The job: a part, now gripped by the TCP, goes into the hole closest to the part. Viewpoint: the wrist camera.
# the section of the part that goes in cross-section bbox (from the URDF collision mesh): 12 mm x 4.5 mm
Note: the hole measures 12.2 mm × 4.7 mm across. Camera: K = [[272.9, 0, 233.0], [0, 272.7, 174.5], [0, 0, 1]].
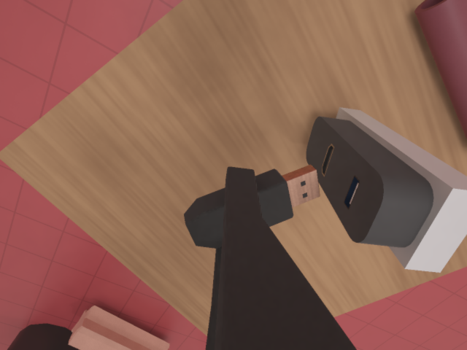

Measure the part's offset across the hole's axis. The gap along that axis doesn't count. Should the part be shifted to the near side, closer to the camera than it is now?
No
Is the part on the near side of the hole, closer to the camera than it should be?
Yes
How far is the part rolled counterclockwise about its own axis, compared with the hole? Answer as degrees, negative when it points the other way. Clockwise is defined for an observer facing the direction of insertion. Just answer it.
-2.2
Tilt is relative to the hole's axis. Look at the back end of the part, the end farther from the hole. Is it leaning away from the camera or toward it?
Toward it
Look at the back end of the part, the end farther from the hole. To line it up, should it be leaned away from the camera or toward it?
Away
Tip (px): (315, 180)
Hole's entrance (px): (351, 192)
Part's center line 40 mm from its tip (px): (210, 221)
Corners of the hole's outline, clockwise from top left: (354, 176), (359, 182), (348, 208), (344, 202)
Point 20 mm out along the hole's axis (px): (301, 186)
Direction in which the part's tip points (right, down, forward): [0.93, -0.36, 0.08]
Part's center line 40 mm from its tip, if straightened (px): (204, 166)
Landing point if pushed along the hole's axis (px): (362, 186)
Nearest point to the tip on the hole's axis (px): (307, 187)
